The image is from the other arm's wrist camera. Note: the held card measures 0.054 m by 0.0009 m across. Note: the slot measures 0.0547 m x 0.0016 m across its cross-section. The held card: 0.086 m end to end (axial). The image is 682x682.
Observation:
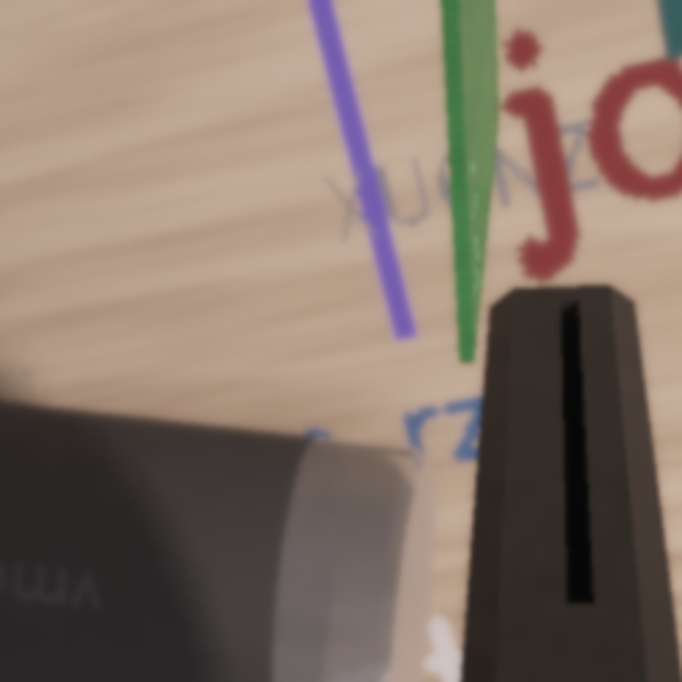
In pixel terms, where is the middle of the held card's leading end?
[483, 218]
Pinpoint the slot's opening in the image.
[574, 425]
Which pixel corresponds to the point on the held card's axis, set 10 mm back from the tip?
[476, 45]
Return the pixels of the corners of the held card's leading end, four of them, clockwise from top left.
[488, 122], [500, 122], [476, 356], [459, 356]
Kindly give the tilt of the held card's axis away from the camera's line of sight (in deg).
75°
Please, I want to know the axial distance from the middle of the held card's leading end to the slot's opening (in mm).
13.8 mm
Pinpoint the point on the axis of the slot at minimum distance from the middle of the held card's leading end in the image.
[569, 215]
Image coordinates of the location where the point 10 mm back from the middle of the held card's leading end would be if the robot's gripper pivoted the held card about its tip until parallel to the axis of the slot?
[474, 45]
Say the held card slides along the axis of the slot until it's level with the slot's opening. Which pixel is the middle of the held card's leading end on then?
[493, 428]
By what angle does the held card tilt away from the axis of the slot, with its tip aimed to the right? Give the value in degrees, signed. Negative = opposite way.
-1
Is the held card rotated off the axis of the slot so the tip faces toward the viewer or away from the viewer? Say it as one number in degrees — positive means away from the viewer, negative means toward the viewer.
0
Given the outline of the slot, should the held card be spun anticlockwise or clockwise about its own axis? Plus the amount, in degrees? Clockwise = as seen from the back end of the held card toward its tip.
0°
